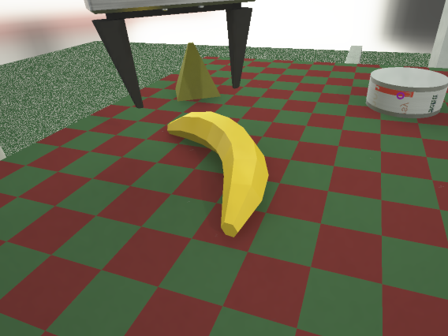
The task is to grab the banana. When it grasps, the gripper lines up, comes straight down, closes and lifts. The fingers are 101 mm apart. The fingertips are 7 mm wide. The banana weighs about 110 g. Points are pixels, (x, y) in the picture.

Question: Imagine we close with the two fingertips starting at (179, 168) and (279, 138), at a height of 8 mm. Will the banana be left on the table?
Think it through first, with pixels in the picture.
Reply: Way in: clear.
The fingers overlap it by 23 mm from their tips.
Width at the pads: 34 mm
Once gripped, the pads press on it head-on.
Weight: about 110 g
Center of mass: (225, 149), 8 mm horizontally from the middle of where it's gripped
The pads can hold that.
Answer: No.
